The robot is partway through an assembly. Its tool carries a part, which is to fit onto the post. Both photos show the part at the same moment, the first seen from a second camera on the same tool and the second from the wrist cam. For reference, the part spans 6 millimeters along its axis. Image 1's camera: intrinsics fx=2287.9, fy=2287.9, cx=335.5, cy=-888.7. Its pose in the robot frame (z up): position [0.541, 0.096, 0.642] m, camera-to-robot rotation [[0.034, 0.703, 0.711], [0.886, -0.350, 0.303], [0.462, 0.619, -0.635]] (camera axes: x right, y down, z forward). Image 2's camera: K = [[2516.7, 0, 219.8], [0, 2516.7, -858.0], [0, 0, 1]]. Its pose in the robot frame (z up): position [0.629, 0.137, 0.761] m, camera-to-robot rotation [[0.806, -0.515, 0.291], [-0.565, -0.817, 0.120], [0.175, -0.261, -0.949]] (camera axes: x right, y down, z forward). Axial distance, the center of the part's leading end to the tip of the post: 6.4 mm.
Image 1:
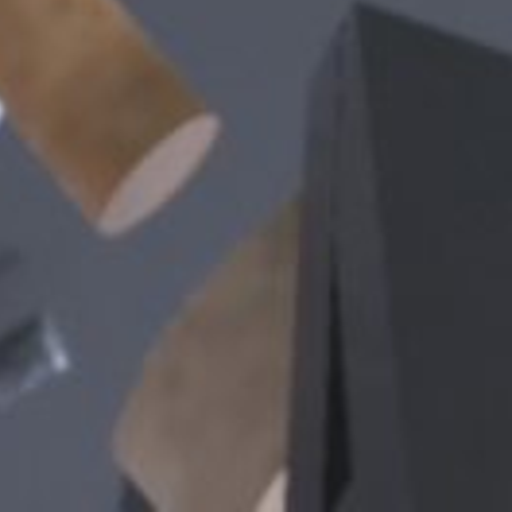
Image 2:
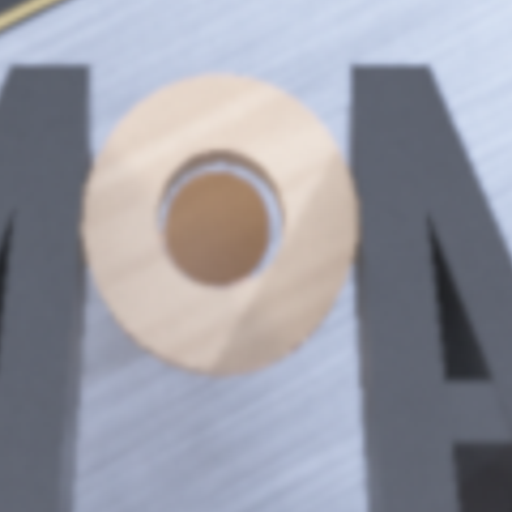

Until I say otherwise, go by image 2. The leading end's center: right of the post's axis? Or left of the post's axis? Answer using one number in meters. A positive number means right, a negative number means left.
0.000
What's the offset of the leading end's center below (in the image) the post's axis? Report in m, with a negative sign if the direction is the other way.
+0.001
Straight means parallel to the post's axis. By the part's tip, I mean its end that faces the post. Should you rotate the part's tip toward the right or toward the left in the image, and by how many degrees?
Toward the left, 3°
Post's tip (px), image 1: (159, 175)
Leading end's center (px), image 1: (250, 304)
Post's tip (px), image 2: (218, 227)
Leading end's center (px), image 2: (220, 231)
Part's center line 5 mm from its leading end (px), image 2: (220, 221)
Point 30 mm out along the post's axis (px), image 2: (254, 155)
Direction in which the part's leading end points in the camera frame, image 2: [0.00, 0.49, 0.87]
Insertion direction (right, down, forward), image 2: [-0.06, 0.49, 0.87]
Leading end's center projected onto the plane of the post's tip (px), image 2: (213, 244)
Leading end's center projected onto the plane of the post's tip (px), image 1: (147, 179)
